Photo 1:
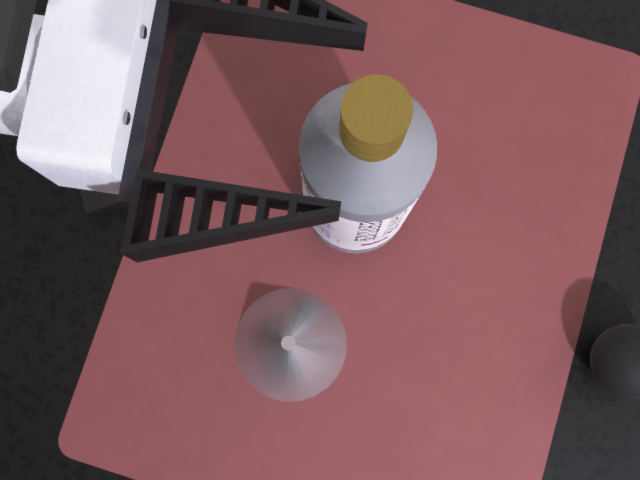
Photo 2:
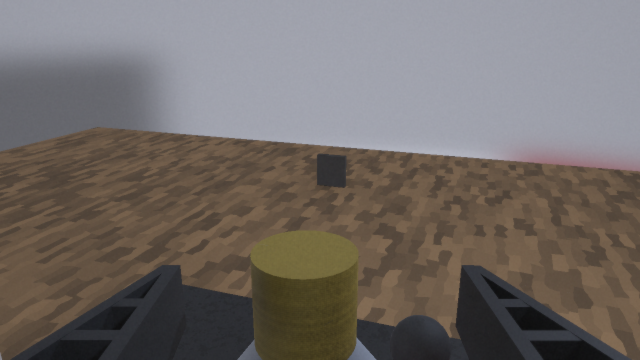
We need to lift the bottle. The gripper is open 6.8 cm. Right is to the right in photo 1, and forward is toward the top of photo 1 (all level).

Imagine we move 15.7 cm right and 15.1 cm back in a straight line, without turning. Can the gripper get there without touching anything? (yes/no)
no
